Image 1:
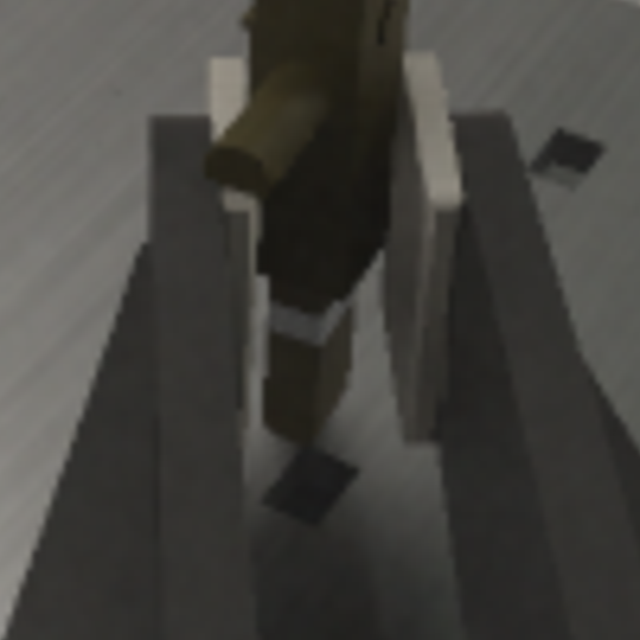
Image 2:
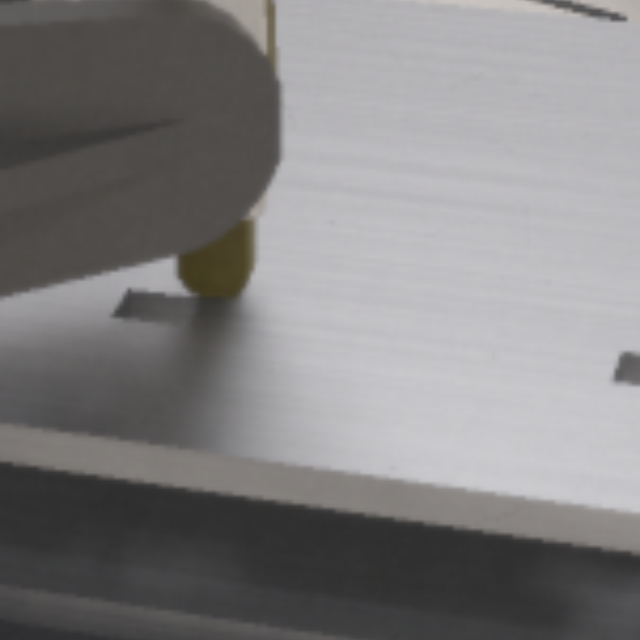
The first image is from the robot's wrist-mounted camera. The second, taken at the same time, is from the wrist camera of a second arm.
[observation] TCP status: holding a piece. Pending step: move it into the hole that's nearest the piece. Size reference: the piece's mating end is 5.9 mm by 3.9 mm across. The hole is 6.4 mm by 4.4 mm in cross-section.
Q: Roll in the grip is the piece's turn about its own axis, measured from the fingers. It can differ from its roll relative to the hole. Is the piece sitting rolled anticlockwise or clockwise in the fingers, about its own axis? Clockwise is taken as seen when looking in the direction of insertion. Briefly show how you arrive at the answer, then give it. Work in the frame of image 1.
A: Across its bottom, its midline runs from [287, 418] to [321, 430]
Square in the fingers, that would run from [285, 425] to [322, 424]
So it's rolled about 28° clockwise
So: Clockwise
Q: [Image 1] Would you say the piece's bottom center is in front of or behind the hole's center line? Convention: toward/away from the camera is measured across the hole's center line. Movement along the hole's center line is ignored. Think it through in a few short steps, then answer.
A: Image 1: bottom at [304, 424], hole at [310, 485]
Image 2: bottom at [217, 288], hole at [156, 307]
Let g be the gap along the axis, d the offset away from image 1's camera, and s the offset to the right in image 1
s ≈ -0.9 mm
In image 1 it looks 4.2 mm out along the axis: 0.67 g + 0.74 d = 4.2
In image 2 it looks 5.1 mm across the axis (right is positive): 1.0 d + 0.09 s = 5.1
Solving: g = 0.5 mm, d = 5.2 mm
So: Behind
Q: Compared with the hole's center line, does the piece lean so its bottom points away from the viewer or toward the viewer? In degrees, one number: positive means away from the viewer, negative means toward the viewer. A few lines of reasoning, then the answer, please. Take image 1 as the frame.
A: If it were straight, the piece would be seen about 44° from end-on
It's seen about 46° from end-on
Its top leans 46 - 44 = 2° away from the viewer, so its bottom points toward the viewer
So: -2
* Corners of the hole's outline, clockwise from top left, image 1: [305, 444], [361, 469], [315, 528], [257, 501]
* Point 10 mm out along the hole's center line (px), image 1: [321, 383]
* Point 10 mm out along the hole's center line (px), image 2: [148, 201]
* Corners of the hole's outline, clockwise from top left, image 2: [127, 288], [202, 298], [186, 327], [110, 317]
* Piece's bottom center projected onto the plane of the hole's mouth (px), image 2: [217, 294]
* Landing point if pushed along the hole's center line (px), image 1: [303, 430]
